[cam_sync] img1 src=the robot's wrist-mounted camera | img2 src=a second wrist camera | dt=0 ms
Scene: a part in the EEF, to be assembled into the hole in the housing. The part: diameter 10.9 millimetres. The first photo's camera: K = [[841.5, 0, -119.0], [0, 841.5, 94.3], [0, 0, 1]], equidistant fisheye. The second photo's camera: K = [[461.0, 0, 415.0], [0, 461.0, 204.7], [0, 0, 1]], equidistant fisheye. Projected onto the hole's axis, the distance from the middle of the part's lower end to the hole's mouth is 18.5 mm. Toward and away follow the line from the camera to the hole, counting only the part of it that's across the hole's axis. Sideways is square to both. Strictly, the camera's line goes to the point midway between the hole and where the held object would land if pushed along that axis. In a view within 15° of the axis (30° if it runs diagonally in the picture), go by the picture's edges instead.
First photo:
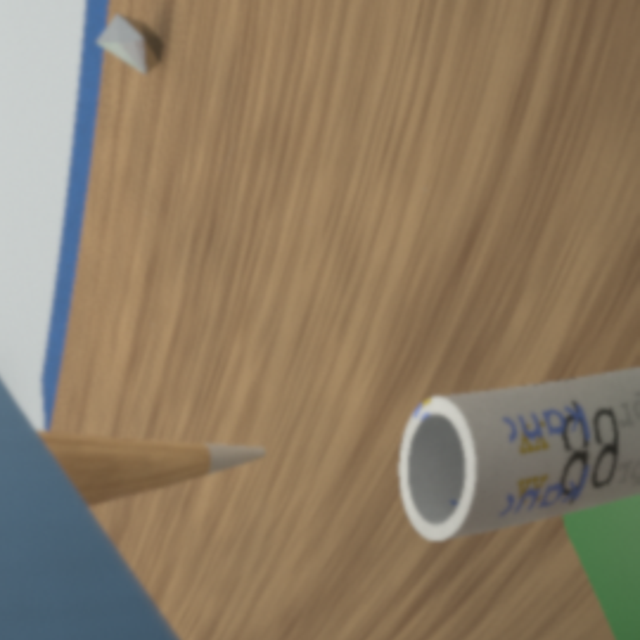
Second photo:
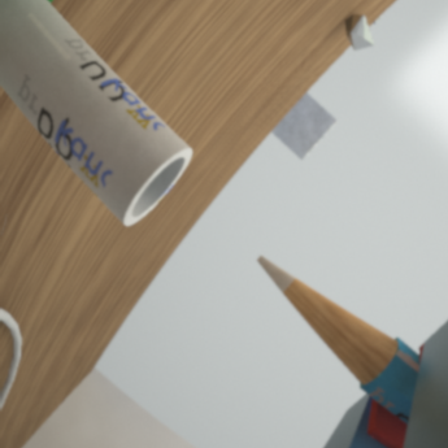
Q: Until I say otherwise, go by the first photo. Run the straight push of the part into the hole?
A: No. Tilt the part's rear end 4° toward the top of the picture and 4° further from the camera, pivoting on its leading end. Shift the part 4 mm toward the bottom of the picture and 4 mm nearer to the camera. Then push it straight in.
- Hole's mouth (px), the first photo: [435, 469]
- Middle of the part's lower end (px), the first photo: [262, 452]
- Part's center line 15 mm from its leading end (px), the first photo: [122, 467]
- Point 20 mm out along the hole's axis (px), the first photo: [262, 488]
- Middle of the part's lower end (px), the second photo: [258, 257]
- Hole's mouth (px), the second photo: [158, 187]
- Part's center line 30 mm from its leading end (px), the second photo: [397, 377]
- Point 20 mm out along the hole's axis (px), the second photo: [257, 276]
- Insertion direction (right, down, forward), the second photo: [-0.72, -0.66, -0.21]
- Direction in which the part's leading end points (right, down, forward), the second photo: [-0.72, -0.68, -0.12]
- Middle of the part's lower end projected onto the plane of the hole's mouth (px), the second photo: [173, 179]
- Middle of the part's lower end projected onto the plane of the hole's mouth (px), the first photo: [416, 438]
